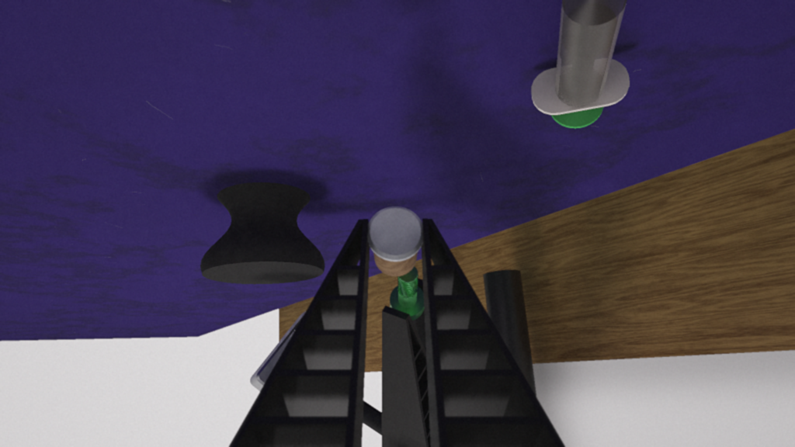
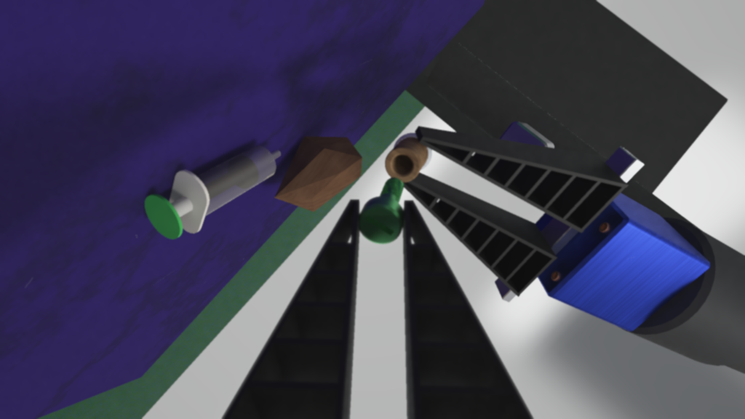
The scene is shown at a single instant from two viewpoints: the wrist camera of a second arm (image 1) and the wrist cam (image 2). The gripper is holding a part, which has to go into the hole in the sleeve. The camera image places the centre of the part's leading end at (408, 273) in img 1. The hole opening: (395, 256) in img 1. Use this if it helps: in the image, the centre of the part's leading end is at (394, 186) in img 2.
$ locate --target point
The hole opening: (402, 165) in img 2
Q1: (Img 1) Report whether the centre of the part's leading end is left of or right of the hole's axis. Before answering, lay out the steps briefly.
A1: Tip at (408, 273), hole at (395, 256)
Gap along the axis ≈ 12.4 mm
Pushed straight in, it lands at (408, 262)
Its miss has a component of 13.5 px right
Scale that way ≈ 2.8 px/mm
Offset = 13.5 / 2.8 = 4.8 mm
=> right
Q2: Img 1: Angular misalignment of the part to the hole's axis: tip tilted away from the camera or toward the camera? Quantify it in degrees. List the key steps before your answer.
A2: Tip at (408, 273)
30 mm back along its center line: (407, 301)
If it were straight, that would be at (406, 293)
The difference has a component of 7.7 px toward the camera
At about 2.26 px/mm, that's 7.7 / 2.26 = 3.4 mm
Its tail end leans asin(3.4 / 30) = 7° that way, so its tip points away from the camera
=> 7 deg away
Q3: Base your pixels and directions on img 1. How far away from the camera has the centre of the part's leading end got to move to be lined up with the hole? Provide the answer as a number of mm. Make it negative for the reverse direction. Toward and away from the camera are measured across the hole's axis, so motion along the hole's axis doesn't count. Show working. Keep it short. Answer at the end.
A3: Img 1: tip at (408, 273), hole at (395, 256)
Img 2: tip at (394, 186), hole at (402, 165)
Let g be the gap along the axis, d the offset away from img 1's camera, and s the offset to the right in img 1
s ≈ 4.8 mm
In img 1 it looks 6.4 mm out along the axis: 0.33 g - 0.94 d + 0.04 s = 6.4
In img 2 it looks 8.4 mm out along the axis: 0.34 g + 0.12 d + 0.93 s = 8.4
Solving: g = 12.4 mm, d = -2.3 mm
=> 2.3
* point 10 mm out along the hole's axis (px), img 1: (395, 265)
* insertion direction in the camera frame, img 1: [-0.01, -0.38, -0.93]
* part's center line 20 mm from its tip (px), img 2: (386, 206)
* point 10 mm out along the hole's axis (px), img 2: (396, 171)
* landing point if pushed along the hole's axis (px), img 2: (400, 177)
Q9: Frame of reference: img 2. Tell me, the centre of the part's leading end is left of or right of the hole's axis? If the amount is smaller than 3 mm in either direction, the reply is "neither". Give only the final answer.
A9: neither
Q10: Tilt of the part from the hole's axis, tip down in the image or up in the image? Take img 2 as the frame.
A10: up
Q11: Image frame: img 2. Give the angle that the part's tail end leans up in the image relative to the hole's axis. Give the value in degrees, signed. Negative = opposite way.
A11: -4
